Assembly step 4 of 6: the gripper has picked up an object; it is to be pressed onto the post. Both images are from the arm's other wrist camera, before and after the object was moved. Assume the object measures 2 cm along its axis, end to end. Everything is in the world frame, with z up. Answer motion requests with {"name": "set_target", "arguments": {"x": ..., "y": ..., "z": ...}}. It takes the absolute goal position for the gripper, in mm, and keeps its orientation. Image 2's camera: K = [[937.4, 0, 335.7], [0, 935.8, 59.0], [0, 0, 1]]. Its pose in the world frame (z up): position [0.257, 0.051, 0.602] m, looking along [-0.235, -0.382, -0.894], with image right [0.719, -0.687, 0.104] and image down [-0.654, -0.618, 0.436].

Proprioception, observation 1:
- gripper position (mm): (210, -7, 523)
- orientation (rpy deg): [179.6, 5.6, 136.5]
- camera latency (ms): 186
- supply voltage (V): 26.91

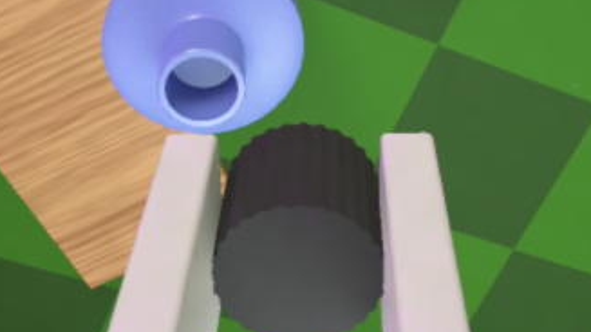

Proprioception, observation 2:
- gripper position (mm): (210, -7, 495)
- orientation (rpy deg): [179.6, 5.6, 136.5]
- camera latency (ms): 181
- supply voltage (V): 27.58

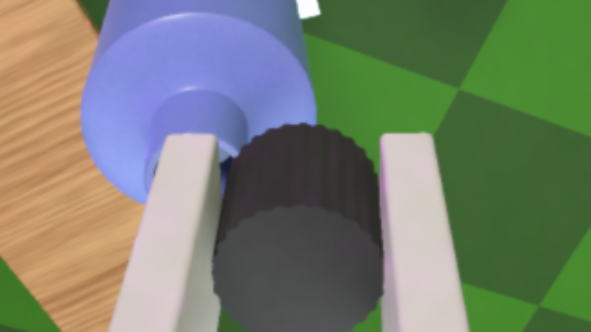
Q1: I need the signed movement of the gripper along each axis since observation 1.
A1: (0, 0, -28)

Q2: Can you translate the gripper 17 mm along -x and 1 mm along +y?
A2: {"name": "set_target", "arguments": {"x": 193, "y": -6, "z": 495}}
